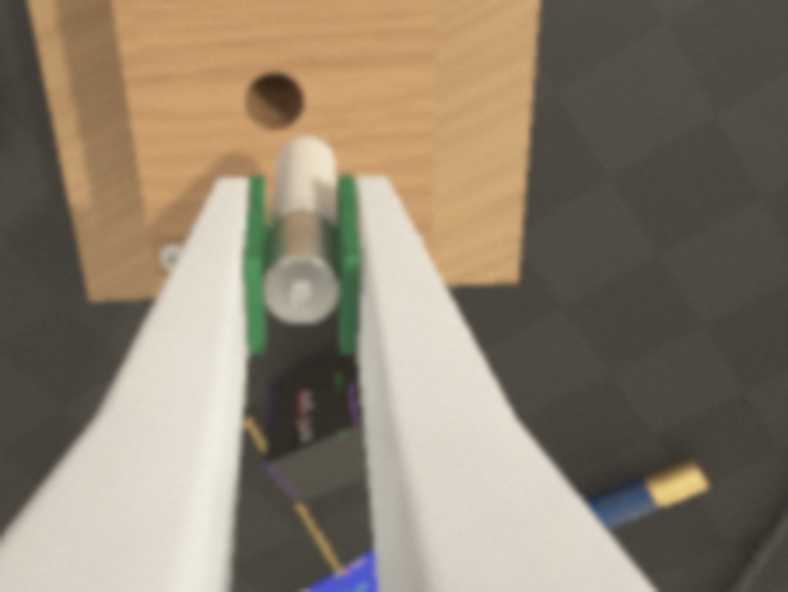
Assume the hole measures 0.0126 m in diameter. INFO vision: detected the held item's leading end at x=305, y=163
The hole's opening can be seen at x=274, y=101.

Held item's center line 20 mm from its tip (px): x=303, y=212
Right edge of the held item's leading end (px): x=333, y=164
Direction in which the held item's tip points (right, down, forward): [0.07, -0.47, 0.88]
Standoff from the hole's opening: 0.027 m
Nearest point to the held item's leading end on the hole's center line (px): x=270, y=150
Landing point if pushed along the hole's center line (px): x=304, y=113
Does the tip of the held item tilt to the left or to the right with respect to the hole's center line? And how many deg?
1° right
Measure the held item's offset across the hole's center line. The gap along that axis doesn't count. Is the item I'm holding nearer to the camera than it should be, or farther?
It's farther than it should be.
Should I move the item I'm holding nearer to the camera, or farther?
I should move it nearer.
